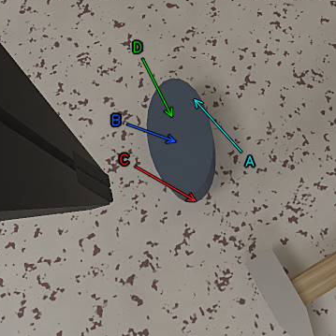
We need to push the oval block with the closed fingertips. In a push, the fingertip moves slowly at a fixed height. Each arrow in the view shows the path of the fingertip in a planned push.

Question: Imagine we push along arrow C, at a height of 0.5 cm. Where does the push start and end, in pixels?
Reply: From (135, 166) to (195, 200)

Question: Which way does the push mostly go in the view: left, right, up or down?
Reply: right

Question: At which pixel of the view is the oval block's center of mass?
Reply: (183, 141)

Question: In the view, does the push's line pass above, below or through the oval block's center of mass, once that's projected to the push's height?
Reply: Below it

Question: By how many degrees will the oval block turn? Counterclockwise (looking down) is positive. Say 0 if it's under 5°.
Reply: 27
